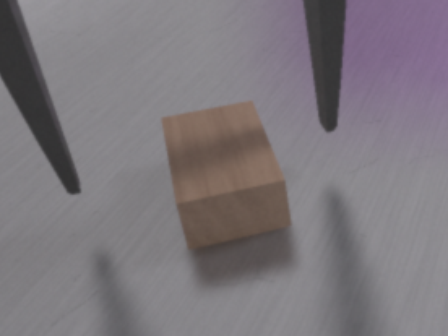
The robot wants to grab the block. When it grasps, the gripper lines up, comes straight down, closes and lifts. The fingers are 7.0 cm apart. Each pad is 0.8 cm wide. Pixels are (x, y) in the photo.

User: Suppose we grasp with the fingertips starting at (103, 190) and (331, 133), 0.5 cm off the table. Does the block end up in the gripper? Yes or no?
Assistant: Yes
